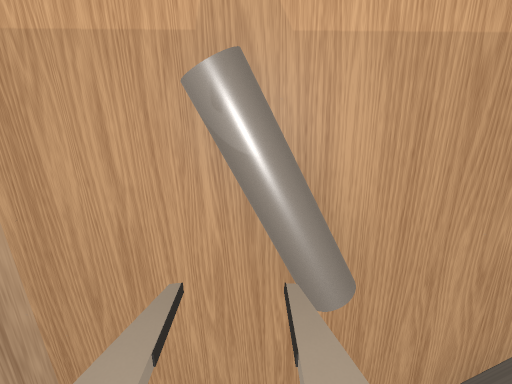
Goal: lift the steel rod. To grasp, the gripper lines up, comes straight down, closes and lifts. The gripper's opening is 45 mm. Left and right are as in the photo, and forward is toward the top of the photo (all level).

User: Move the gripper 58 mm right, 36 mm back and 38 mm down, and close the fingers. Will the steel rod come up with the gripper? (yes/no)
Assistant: no

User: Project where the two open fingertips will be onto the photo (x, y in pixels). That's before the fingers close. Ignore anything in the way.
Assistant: (297, 295) and (368, 295)

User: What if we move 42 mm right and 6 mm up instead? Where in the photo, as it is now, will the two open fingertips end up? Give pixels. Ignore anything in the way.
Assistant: (279, 296) and (384, 296)

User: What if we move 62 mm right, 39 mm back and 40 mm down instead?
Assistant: (301, 297) and (372, 297)
